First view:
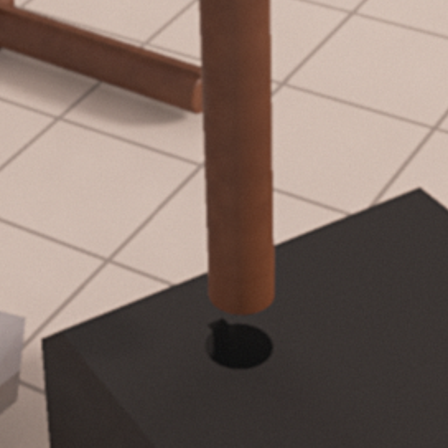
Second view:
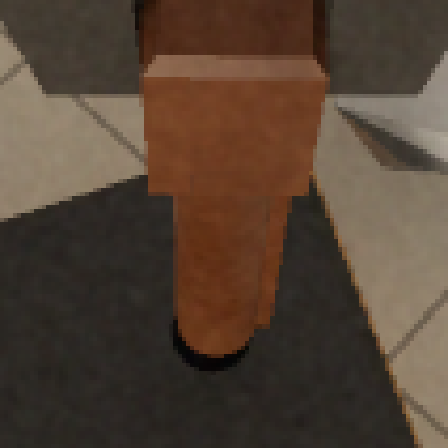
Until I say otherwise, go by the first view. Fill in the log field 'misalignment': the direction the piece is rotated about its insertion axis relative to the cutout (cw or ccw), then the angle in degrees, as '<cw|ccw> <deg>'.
cw 19

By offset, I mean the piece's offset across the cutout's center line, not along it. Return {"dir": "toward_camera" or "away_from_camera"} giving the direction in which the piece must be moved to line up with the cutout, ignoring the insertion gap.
{"dir": "toward_camera"}
